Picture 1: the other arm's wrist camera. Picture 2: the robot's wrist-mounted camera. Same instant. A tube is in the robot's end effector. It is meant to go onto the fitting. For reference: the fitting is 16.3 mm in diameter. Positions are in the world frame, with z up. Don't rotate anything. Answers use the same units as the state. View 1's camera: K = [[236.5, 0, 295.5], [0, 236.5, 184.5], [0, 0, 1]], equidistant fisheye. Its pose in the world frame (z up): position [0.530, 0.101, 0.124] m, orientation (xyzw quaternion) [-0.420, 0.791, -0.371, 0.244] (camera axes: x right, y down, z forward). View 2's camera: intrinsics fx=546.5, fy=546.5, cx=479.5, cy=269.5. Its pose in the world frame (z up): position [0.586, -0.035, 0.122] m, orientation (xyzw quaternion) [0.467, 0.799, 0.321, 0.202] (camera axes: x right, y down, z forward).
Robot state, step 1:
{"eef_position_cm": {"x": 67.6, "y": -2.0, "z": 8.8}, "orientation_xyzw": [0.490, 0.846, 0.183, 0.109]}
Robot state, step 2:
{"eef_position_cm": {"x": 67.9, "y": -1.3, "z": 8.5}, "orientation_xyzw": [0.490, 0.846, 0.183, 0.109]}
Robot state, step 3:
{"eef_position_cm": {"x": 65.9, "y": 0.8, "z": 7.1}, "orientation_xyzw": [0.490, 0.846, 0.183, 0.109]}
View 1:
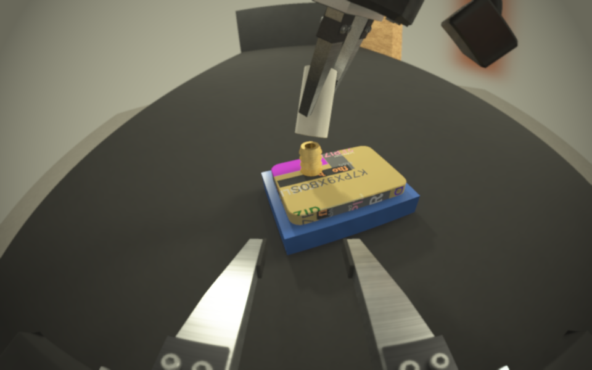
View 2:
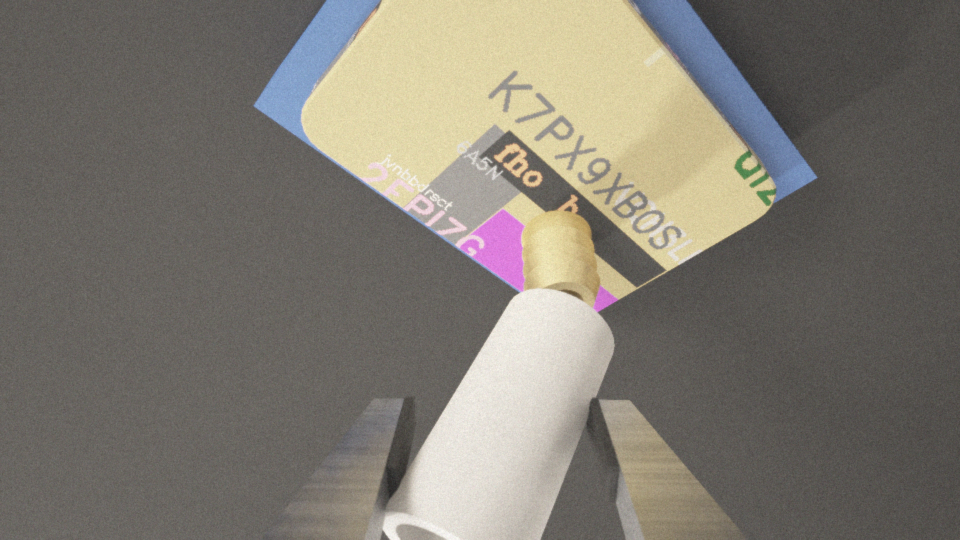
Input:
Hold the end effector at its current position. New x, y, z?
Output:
{"x": 65.9, "y": 0.8, "z": 7.1}

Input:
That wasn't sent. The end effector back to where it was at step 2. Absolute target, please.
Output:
{"x": 67.9, "y": -1.3, "z": 8.5}

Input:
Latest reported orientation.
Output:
[0.490, 0.846, 0.183, 0.109]
